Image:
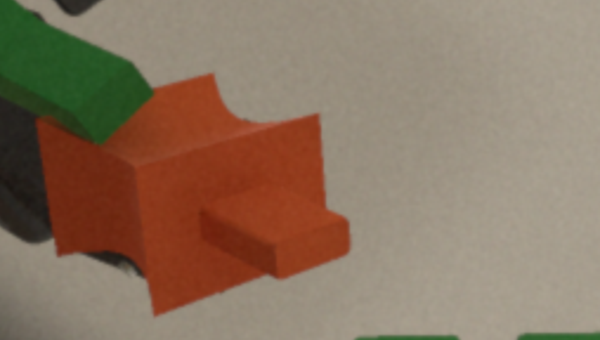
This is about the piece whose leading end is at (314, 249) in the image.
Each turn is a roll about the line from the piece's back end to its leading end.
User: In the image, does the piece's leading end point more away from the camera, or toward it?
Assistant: toward
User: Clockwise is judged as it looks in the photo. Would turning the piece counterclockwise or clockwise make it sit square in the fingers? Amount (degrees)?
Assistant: 30° counterclockwise
